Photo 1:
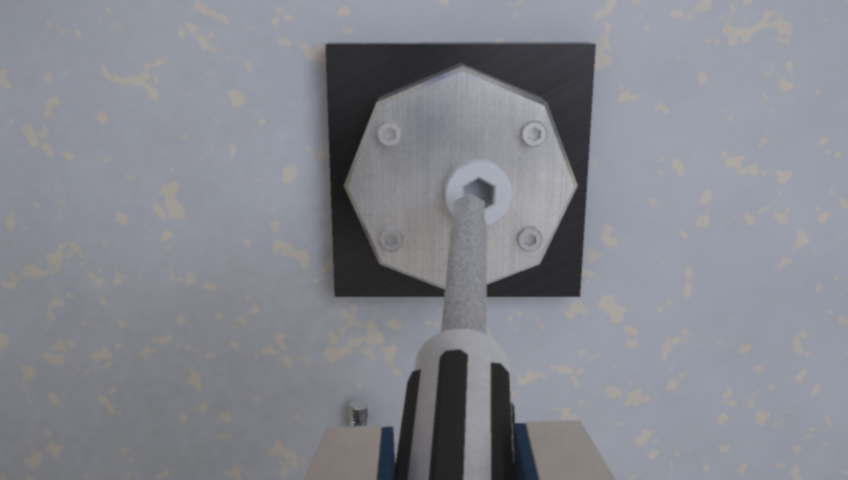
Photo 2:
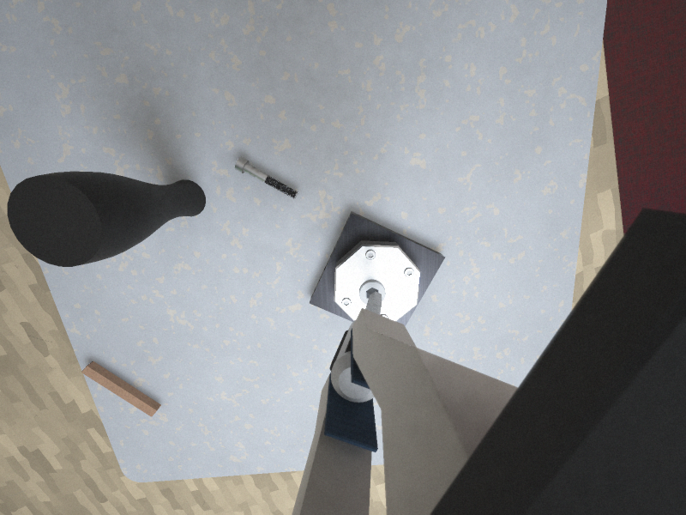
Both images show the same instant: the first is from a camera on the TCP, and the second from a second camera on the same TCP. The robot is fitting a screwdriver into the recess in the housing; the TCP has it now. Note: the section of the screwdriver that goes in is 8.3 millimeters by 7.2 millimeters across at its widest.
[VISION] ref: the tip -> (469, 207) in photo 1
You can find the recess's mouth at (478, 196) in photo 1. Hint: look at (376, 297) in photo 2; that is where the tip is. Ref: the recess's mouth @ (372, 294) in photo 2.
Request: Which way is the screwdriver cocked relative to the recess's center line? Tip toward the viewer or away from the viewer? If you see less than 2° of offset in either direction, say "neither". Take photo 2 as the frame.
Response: Away
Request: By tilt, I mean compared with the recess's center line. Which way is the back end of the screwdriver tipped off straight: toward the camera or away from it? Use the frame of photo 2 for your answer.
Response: The back end is tipped toward the camera.
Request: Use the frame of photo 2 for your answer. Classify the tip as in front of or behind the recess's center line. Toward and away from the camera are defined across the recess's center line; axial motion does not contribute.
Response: In front
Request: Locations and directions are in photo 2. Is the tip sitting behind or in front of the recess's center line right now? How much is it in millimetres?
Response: In front, 2.5 mm
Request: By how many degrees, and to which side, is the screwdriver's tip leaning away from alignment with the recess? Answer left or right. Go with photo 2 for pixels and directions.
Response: 6 degrees, right
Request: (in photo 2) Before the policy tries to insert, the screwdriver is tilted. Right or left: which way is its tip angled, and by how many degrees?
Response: Right, 6 degrees
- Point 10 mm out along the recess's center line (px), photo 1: (481, 205)
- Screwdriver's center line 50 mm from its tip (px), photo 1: (464, 322)
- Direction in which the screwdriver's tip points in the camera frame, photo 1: [0.07, -0.47, 0.88]
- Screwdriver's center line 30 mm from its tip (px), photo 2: (372, 311)
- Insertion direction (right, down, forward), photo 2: [0.00, -0.29, 0.96]
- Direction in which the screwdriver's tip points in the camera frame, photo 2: [0.15, -0.14, 0.98]
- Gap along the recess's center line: 12.4 mm
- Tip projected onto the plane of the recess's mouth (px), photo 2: (374, 290)
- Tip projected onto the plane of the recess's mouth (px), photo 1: (466, 195)
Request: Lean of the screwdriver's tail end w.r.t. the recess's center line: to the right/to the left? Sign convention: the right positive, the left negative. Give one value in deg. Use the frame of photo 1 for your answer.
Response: -4
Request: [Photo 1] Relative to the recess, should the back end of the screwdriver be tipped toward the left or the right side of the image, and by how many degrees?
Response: Toward the right side, 4 degrees
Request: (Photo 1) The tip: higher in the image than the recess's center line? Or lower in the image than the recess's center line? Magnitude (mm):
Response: 0.0 mm
